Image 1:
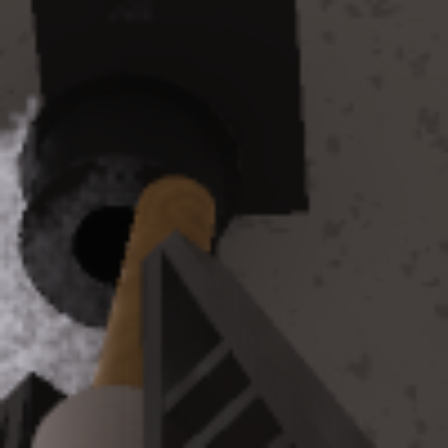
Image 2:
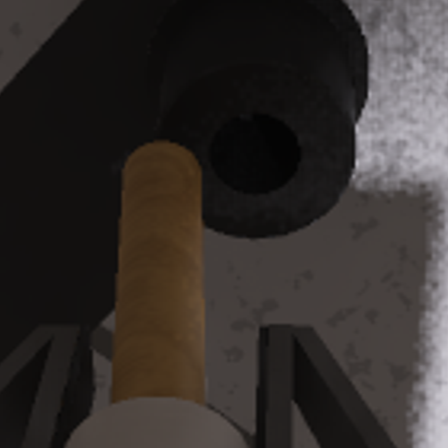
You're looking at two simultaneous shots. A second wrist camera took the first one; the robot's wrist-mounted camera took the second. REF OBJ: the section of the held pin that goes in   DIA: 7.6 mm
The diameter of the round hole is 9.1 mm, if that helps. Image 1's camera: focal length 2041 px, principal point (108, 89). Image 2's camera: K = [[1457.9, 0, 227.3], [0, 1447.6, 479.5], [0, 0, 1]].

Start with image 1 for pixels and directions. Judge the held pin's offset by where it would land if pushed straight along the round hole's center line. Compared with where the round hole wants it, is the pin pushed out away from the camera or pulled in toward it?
Pulled in
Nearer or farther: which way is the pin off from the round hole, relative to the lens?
Nearer
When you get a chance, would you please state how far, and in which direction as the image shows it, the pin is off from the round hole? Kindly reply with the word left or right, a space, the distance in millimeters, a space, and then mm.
right 5.3 mm
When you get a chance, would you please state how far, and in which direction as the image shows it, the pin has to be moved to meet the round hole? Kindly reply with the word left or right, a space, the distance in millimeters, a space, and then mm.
left 5.3 mm
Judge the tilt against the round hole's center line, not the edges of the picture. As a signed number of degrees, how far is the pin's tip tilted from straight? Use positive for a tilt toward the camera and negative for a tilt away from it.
+2°
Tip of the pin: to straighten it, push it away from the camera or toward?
Away
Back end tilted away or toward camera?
away
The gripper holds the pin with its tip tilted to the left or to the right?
The tip is tilted to the right.
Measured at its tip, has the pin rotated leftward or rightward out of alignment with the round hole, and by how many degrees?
Rightward, 2°
